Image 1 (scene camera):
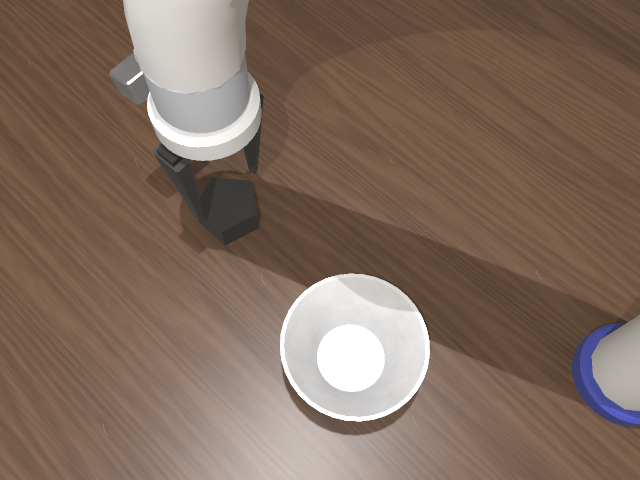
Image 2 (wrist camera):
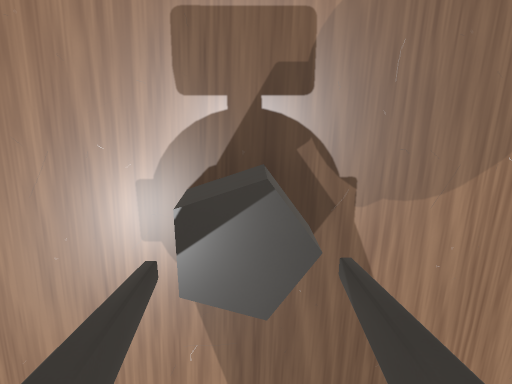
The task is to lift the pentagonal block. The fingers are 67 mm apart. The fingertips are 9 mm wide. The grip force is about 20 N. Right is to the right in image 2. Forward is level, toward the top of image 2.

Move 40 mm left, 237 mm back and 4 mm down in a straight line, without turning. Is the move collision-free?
No.
